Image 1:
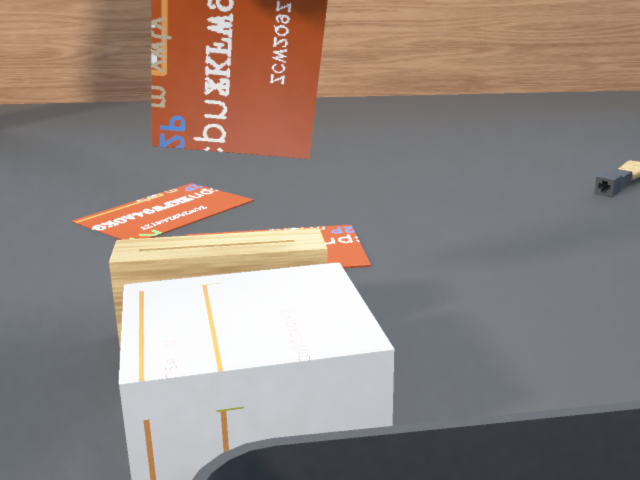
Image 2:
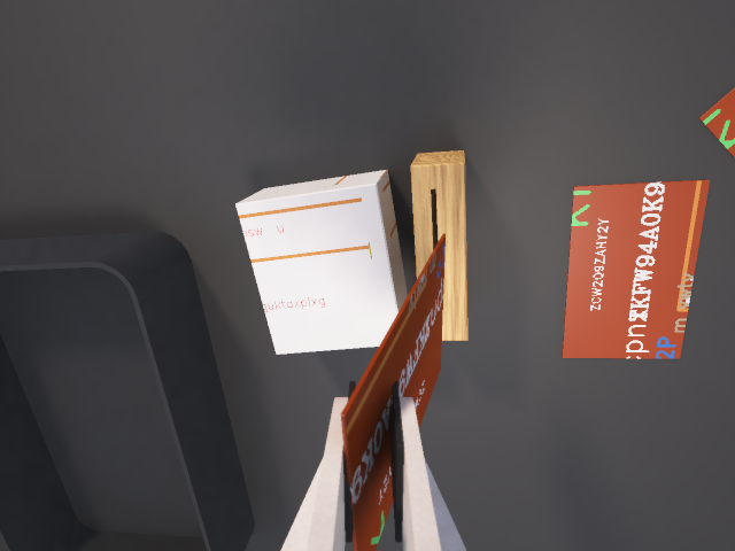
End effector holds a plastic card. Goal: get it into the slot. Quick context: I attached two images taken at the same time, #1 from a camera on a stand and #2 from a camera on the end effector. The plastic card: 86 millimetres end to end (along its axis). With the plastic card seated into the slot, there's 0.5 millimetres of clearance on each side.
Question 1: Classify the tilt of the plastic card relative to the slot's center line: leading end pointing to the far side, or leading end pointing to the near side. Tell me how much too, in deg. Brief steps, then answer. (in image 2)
Leading end at (441,305)
50 mm back along its center line: (401,399)
If it were straight, that would be at (436,386)
The difference has a component of 20.4 px to the far side
At about 3.27 px/mm, that's 20.4 / 3.27 = 6.2 mm
Its back end leans asin(6.2 / 50) = 7° that way, so its leading end points to the near side
So: near side, 7°

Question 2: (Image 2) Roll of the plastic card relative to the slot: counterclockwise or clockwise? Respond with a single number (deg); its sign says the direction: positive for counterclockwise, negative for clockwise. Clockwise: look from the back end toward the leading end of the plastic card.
-4

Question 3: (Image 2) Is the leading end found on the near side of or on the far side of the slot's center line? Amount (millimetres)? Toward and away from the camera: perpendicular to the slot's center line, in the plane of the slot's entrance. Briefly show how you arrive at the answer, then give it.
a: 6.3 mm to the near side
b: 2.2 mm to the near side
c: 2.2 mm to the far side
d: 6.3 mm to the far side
Image 2: leading end at (441,305), slot at (436,257)
Image 1: leading end at (231,152), slot at (217,245)
Let g be the gap along the axis, d the offset away from image 2's camera, and s the offset to the right in image 2
s ≈ 3.8 mm
In image 2 it looks 16.4 mm out along the axis: 0.32 g + 0.95 d - 0.03 s = 16.4
In image 1 it looks 31.7 mm out along the axis: 0.93 g - 0.05 d + 0.36 s = 31.7
Solving: g = 33.0 mm, d = 6.3 mm
So: d

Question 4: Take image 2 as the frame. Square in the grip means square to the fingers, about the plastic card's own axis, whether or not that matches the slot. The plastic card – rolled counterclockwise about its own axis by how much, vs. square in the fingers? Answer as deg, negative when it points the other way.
2

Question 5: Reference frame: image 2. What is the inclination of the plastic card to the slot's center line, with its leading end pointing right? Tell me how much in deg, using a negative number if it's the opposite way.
10

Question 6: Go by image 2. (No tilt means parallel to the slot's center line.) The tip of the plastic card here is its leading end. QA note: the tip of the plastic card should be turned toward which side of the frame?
Left

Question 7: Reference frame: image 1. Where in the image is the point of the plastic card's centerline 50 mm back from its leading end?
(239,5)

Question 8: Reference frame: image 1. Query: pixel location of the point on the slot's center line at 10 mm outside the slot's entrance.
(215,219)

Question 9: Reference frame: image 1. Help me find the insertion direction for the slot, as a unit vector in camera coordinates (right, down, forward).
[0.01, 0.93, 0.36]

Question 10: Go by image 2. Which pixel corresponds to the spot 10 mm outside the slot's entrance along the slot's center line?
(435,265)

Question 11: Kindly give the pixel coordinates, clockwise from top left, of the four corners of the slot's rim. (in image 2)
(430,190), (435,190), (440,318), (436,318)

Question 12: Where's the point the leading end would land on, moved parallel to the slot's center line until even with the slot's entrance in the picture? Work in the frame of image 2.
(444,273)

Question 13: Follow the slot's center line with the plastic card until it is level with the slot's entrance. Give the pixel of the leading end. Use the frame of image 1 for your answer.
(236,241)
